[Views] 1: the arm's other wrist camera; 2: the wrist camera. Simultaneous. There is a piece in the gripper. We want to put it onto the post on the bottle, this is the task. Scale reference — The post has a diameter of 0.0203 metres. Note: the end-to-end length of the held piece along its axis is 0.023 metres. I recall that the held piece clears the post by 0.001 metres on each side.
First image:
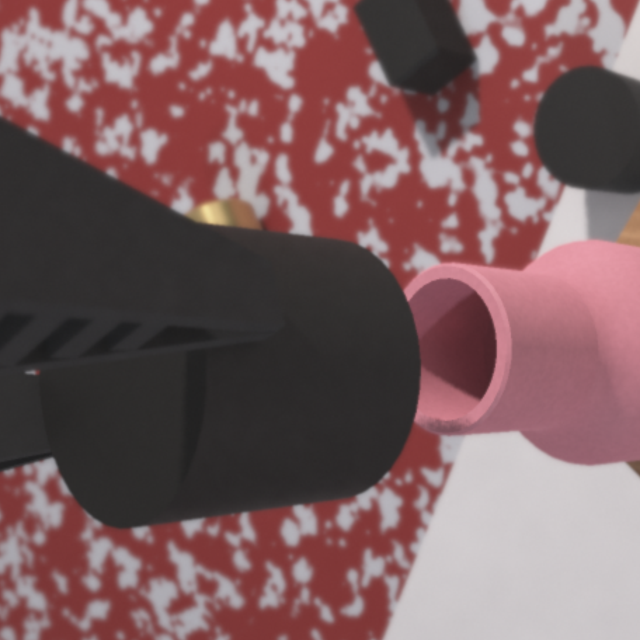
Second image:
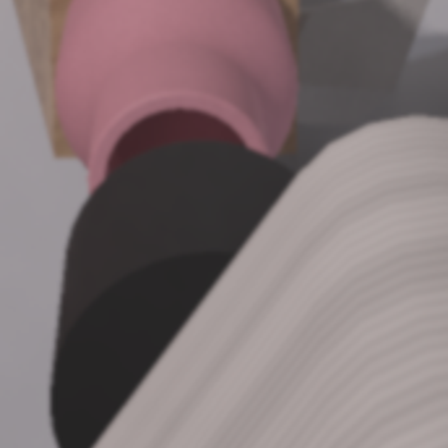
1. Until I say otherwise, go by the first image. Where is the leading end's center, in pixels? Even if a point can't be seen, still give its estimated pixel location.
(331, 369)
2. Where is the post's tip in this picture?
(443, 349)
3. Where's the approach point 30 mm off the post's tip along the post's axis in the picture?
(212, 343)
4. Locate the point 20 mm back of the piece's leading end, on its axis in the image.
(147, 370)
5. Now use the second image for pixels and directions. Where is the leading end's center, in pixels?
(200, 266)
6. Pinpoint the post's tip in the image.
(180, 179)
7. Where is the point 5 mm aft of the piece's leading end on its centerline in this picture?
(202, 292)
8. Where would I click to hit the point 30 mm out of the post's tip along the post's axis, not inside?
(185, 322)
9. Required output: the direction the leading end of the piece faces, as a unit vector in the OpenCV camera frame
[-0.05, -0.21, 0.98]
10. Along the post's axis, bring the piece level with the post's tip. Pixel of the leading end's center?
(195, 193)
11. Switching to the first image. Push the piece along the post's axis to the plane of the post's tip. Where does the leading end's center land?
(446, 369)
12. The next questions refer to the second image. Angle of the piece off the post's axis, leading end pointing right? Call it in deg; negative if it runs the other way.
-0.4
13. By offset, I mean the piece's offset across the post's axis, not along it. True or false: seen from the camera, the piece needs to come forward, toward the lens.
True
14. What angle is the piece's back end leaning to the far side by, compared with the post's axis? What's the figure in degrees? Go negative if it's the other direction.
+0.3
